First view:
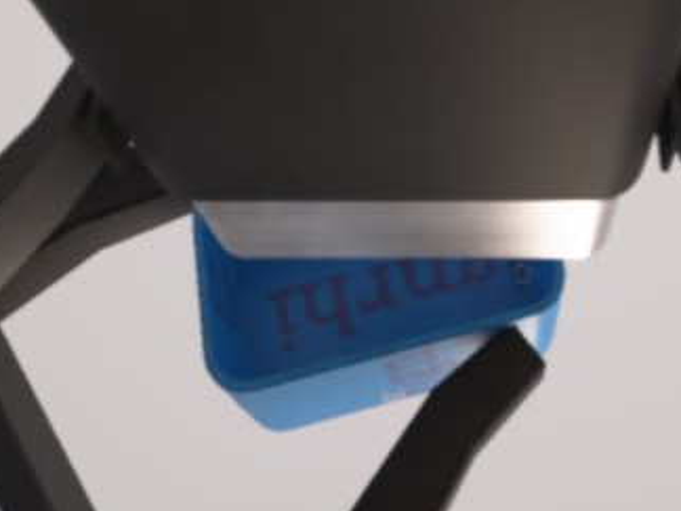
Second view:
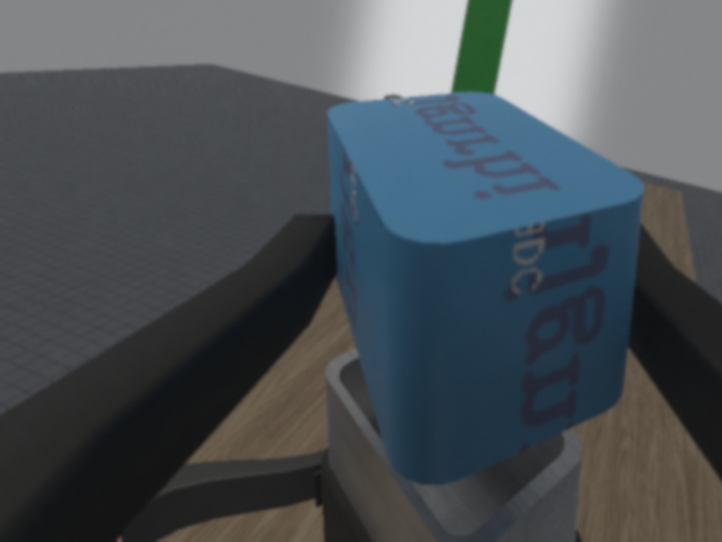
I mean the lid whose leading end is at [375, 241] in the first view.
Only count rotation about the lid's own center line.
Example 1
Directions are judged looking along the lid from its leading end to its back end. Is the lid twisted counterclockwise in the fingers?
No
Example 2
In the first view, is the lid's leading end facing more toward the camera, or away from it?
Toward
